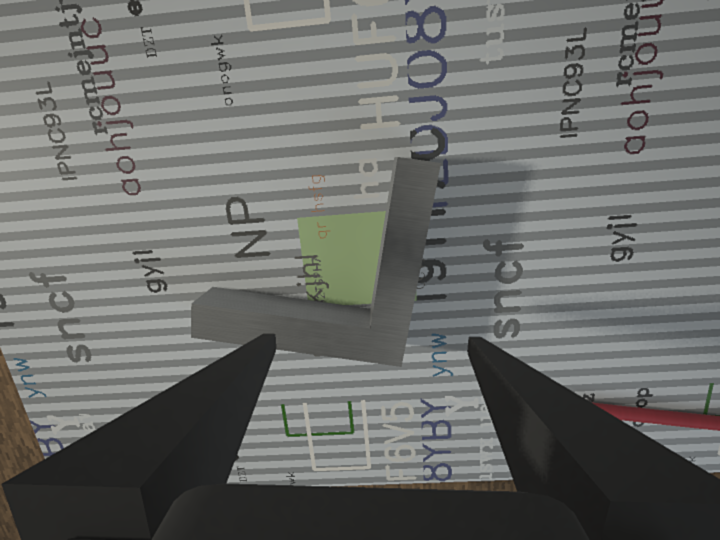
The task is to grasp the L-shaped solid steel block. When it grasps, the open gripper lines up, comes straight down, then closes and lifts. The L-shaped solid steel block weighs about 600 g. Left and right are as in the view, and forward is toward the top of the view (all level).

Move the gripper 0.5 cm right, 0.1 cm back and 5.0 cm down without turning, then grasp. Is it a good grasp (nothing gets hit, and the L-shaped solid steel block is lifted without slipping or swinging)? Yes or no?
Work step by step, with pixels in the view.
Open fingertips: (310, 295) and (451, 296)
Their height above the table: 1.2 cm
Way in: clear.
The fingers overlap it by 1.2 cm from their tips.
Width at the pads: 1.9 cm
Once gripped, the pads press on it about 5° from head-on.
Weight: about 600 g
Center of mass: (343, 292), 2.5 cm horizontally from the middle of where it's gripped
The pads can hold that.
Answer: Yes
